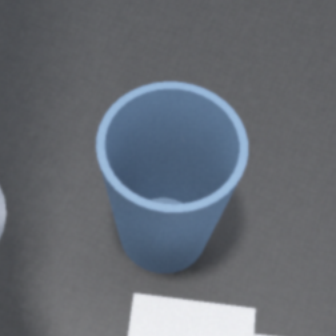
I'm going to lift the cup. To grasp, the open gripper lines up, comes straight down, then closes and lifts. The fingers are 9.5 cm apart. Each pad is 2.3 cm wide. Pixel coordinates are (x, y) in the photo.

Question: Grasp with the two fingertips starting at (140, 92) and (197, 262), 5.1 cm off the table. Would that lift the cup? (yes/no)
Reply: yes
